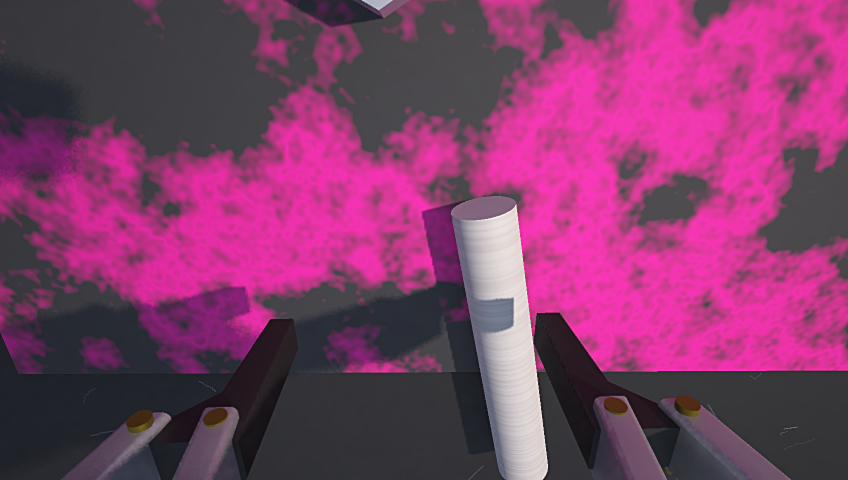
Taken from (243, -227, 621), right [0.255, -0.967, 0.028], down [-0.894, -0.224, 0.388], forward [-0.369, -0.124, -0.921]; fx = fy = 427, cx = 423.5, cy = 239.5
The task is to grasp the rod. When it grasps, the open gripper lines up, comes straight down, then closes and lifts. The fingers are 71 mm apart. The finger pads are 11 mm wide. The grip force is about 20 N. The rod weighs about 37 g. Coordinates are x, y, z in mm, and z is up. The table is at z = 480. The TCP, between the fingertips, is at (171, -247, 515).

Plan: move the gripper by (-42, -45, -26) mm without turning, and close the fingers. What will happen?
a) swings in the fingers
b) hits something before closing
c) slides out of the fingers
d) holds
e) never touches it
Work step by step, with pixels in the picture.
Open fingertips: (410, 403) and (585, 398)
Their height above the table: 9 mm
Way in: clear.
The fingers overlap it by 12 mm from their tips.
Width at the pads: 21 mm
Once gripped, the pads press on it about 5° from head-on.
Weight: about 37 g
Center of mass: (505, 354), 25 mm horizontally from the middle of where it's gripped
The pads can hold that.
Answer: d

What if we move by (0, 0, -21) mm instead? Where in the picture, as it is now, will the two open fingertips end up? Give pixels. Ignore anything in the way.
(311, 297) and (518, 292)

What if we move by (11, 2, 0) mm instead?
(295, 301) and (542, 295)

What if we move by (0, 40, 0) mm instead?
(153, 306) and (403, 300)

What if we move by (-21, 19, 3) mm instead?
(221, 384) and (455, 378)
